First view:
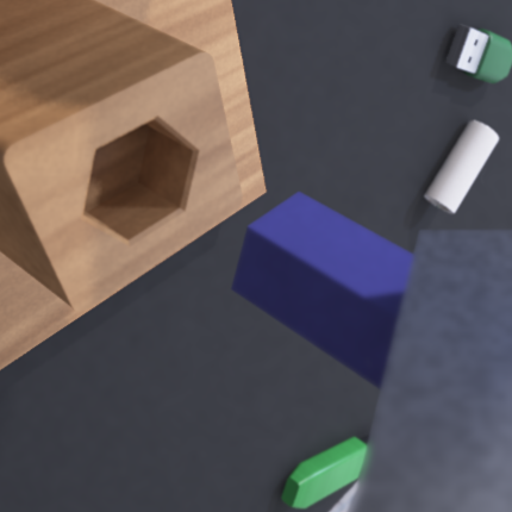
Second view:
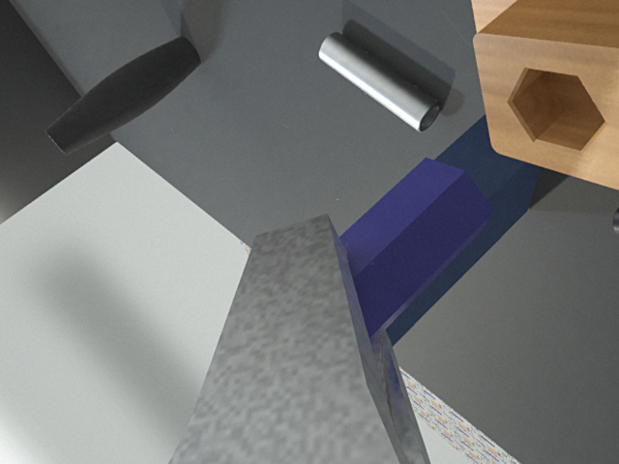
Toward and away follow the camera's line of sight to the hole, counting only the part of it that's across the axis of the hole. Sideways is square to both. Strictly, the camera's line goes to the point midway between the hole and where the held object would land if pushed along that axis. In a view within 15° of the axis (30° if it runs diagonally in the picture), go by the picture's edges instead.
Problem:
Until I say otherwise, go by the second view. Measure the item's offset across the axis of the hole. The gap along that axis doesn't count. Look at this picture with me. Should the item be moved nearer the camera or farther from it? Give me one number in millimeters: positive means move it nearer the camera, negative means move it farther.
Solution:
+1.2 mm
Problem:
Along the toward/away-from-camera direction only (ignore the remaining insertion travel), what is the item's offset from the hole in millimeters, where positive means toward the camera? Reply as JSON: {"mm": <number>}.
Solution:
{"mm": -1.2}
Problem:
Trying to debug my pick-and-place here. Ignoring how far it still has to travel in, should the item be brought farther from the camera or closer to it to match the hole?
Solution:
Closer
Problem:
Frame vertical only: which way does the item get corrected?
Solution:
Toward the bottom
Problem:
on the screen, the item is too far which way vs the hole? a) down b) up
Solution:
b
